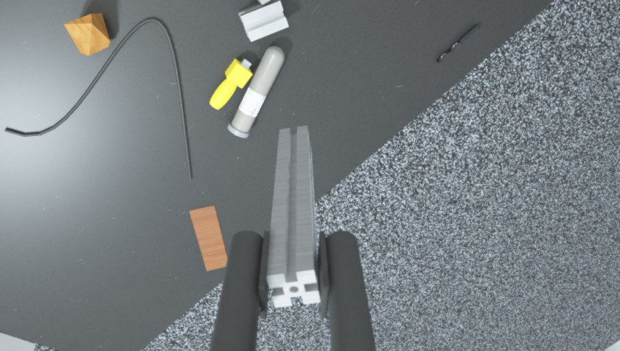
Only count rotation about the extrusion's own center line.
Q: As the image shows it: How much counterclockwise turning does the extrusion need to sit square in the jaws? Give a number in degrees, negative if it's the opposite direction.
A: -10

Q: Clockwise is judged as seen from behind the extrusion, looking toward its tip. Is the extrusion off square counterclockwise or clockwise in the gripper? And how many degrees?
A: Counterclockwise, 10°
